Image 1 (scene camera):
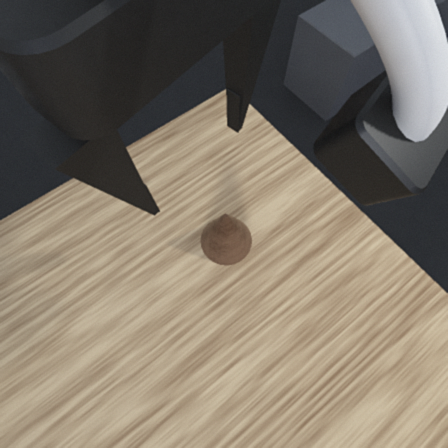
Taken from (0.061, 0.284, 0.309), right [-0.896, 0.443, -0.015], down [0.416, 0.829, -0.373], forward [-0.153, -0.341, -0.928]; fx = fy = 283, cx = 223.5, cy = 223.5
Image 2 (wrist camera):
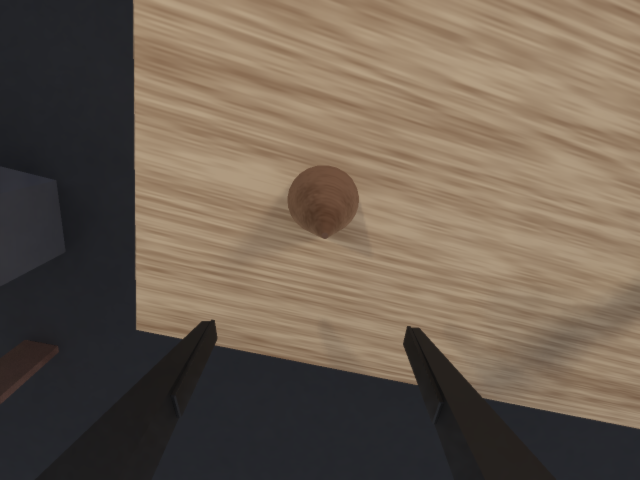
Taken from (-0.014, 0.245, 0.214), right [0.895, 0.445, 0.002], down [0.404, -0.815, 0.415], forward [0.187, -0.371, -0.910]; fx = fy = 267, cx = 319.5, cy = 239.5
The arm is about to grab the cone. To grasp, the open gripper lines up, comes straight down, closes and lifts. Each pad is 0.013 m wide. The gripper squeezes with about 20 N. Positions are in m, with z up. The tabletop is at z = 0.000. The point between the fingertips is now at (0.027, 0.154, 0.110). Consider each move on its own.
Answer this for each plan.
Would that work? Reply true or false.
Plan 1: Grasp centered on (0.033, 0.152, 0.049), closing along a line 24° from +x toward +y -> false
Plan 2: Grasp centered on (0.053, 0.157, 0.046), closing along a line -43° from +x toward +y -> false
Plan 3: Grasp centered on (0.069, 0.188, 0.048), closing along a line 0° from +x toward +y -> false
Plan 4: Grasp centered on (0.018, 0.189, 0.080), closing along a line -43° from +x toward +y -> false
